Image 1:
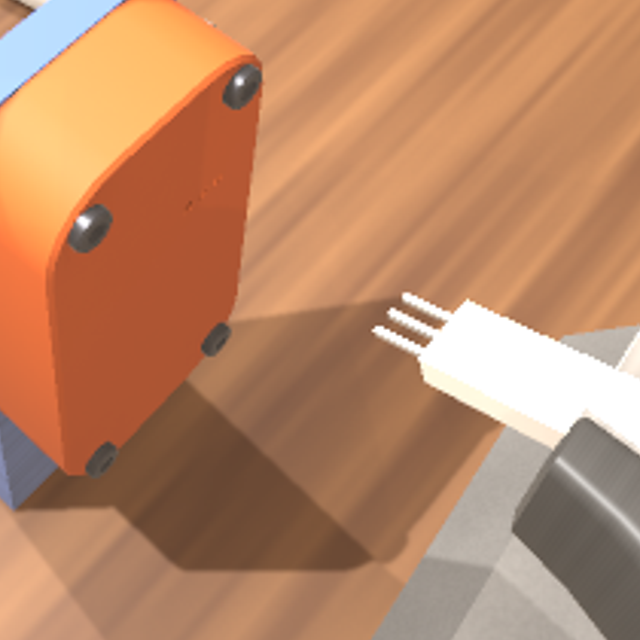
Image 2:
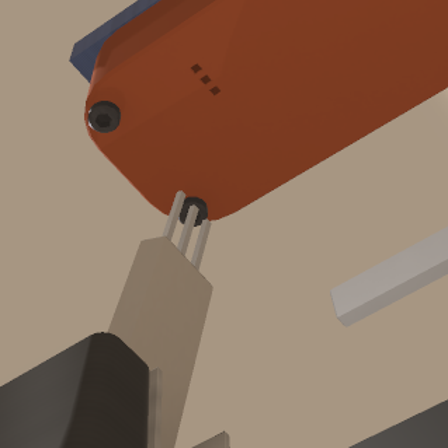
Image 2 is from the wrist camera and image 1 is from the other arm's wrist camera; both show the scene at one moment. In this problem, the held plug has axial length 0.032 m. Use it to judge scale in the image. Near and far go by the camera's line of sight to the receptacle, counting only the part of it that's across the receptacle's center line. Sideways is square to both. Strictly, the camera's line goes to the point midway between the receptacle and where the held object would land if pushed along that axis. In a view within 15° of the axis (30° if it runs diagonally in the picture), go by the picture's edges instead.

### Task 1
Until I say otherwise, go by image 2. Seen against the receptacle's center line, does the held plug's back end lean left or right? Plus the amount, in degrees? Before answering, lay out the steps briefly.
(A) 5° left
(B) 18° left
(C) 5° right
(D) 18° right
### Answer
Tip at (194, 207)
10 mm back along its center line: (167, 295)
If it were straight, that would be at (196, 286)
The difference has a component of 30.1 px left
At about 9.8 px/mm, that's 30.1 / 9.8 = 3.1 mm
Its back end leans asin(3.1 / 10) = 18° that way, so its tip points right
Answer: B

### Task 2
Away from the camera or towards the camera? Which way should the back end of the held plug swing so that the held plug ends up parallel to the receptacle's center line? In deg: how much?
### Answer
12° towards

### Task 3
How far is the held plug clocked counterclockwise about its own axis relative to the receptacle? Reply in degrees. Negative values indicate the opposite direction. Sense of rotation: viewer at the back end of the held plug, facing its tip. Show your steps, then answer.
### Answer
Across its tip, its midline runs from (179, 191) to (209, 223)
Matched to the receptacle, that would run from (179, 191) to (209, 223)
So it's rolled about 0°
Answer: 0

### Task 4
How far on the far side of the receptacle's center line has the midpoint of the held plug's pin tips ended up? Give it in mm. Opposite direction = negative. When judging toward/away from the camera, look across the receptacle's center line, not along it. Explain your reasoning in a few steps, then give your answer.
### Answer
Image 2: tip at (194, 207), receptacle at (205, 80)
Image 1: tip at (390, 313), receptacle at (203, 193)
Let g be the gap along the axis, d the offset away from image 2's camera, and s the offset to the right in image 2
s ≈ -2.4 mm
In image 2 it looks 14.2 mm out along the axis: 0.56 g + 0.83 d + 0.02 s = 14.2
In image 1 it looks 23.0 mm out along the axis: 0.95 g - 0.27 d + 0.16 s = 23.0
Solving: g = 24.7 mm, d = 0.5 mm
Answer: 0.5
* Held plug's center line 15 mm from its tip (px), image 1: (519, 377)
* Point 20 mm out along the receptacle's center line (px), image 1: (345, 302)
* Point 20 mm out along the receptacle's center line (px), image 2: (212, 174)
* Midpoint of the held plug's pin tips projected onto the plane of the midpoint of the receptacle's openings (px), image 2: (190, 82)
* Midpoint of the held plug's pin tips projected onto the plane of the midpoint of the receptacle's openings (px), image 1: (210, 177)
